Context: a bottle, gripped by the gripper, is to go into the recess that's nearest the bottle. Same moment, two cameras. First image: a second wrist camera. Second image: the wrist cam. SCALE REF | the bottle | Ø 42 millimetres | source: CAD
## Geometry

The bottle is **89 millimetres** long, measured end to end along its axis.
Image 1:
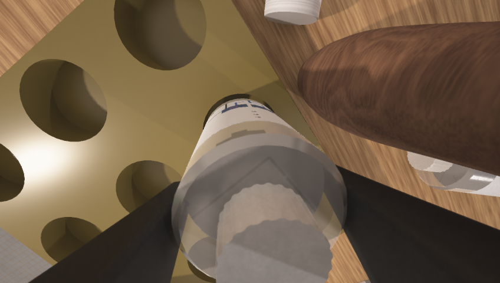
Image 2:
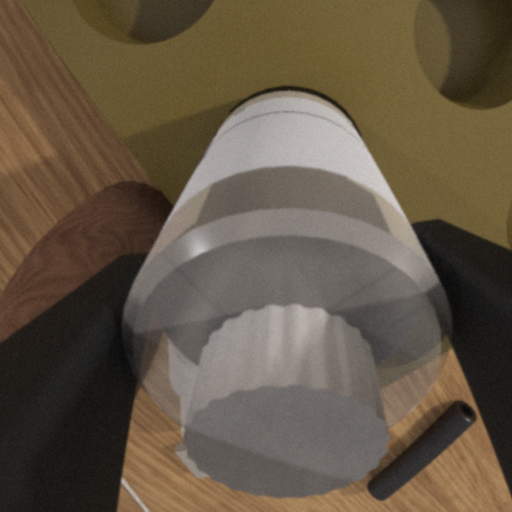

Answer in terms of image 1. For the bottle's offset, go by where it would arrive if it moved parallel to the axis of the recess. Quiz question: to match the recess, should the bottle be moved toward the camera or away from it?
Toward it
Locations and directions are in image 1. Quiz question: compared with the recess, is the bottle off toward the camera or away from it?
Away from it
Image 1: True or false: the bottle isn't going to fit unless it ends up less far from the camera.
True
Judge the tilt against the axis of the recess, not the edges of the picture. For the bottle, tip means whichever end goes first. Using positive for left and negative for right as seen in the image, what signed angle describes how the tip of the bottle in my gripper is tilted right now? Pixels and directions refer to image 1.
4°
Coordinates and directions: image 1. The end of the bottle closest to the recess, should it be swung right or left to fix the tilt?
It should be swung right.
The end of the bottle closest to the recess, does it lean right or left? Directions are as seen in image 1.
It leans left.
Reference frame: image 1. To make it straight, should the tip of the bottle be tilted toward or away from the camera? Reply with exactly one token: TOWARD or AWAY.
TOWARD
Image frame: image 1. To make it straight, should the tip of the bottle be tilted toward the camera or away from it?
The tip should be tilted 2° toward the camera.
